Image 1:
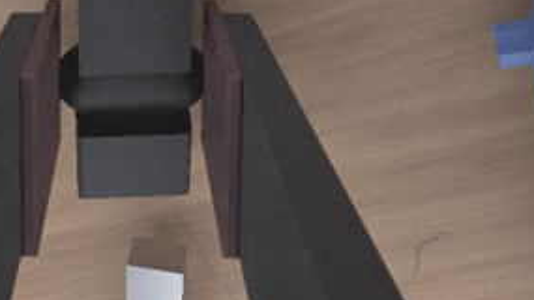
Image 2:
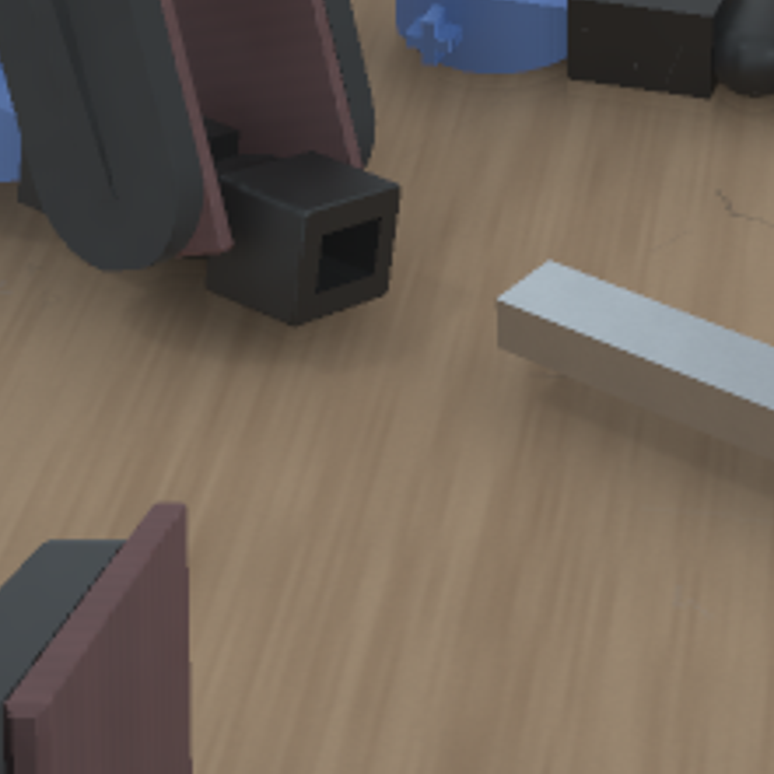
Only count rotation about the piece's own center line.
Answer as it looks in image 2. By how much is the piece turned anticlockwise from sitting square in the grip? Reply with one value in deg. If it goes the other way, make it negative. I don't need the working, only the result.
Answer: -4
